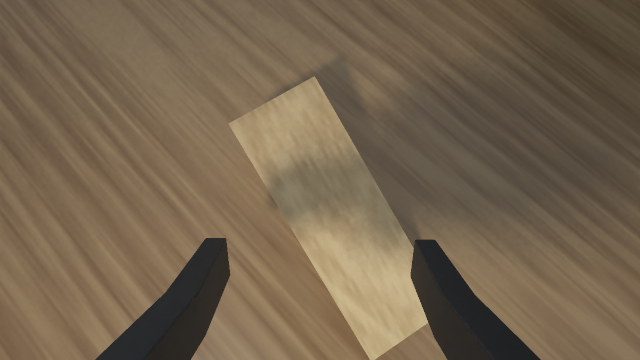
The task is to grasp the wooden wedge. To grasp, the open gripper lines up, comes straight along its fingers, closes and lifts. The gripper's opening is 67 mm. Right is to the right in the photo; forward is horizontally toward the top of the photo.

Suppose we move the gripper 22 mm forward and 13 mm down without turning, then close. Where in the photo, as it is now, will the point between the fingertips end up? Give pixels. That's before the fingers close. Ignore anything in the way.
(321, 205)

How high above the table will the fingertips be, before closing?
32 mm

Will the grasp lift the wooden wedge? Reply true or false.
false

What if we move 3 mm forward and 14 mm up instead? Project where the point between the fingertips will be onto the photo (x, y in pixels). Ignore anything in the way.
(320, 248)

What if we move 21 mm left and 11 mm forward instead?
(265, 228)

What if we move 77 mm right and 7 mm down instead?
(519, 258)

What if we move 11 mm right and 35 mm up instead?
(360, 257)

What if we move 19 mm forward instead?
(320, 205)

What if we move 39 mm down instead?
(320, 258)

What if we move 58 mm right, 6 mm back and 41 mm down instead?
(441, 271)
